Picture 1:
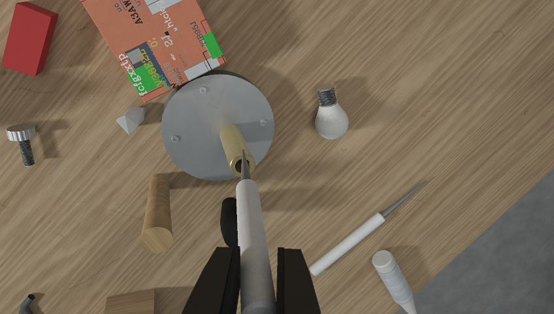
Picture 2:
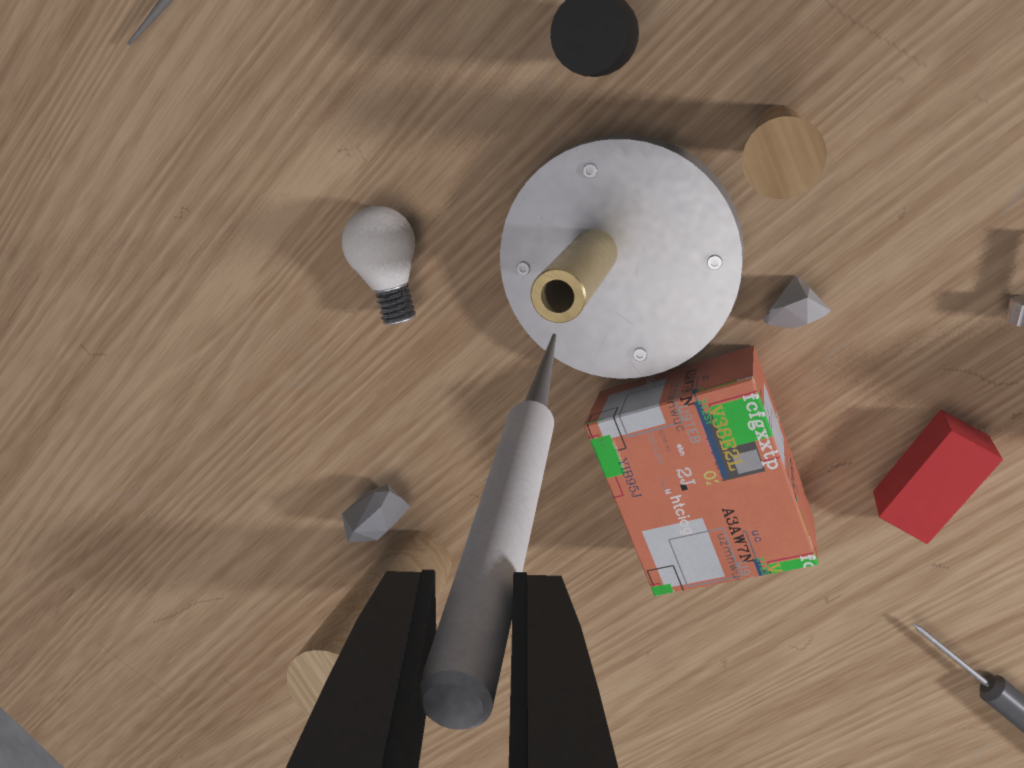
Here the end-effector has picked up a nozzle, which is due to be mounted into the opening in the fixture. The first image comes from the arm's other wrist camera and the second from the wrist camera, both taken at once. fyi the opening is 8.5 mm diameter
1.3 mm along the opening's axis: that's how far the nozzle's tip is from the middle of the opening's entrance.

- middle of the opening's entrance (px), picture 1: [242, 165]
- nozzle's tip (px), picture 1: [243, 150]
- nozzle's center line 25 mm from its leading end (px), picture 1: [245, 168]
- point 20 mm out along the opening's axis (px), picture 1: [249, 182]
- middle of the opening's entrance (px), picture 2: [557, 296]
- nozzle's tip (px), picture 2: [554, 335]
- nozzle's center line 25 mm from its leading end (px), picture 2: [543, 376]
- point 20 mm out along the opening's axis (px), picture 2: [537, 320]
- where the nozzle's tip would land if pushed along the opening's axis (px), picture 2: [555, 333]
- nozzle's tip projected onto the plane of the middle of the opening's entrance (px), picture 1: [242, 149]
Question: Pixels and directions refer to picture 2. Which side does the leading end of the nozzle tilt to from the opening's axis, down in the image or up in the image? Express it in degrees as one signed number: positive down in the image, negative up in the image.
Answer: -3
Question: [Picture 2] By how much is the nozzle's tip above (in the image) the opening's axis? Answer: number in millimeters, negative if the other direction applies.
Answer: -9.8
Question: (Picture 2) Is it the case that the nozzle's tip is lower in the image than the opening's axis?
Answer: yes
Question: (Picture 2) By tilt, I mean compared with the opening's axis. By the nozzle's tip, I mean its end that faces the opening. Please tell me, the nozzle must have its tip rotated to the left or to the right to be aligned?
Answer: To the right.
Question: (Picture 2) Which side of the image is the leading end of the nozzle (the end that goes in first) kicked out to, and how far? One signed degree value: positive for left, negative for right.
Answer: 7°
